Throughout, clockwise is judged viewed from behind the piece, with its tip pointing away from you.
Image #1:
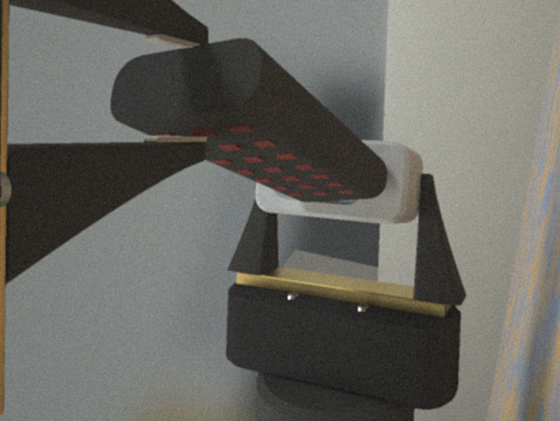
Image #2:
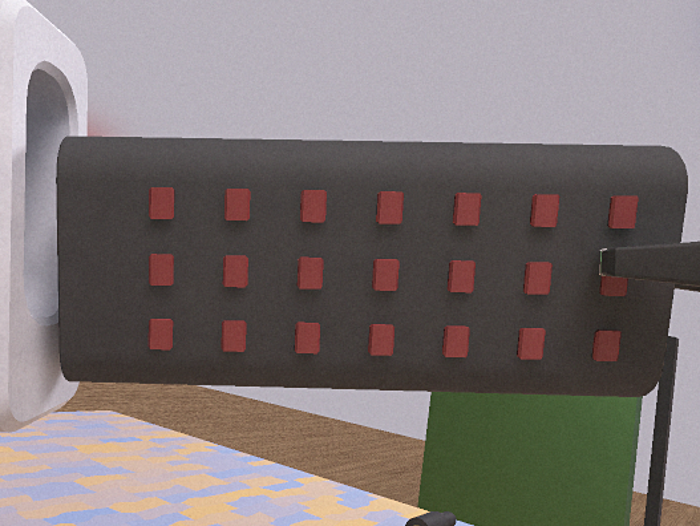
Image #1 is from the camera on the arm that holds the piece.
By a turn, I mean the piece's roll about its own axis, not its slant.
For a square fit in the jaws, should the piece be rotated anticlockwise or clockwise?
Clockwise
